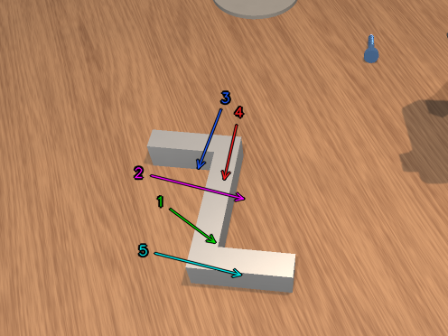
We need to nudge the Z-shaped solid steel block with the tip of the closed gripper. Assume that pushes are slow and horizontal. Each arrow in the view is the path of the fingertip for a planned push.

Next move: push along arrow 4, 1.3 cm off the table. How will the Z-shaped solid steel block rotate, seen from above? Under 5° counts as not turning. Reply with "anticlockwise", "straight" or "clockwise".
straight
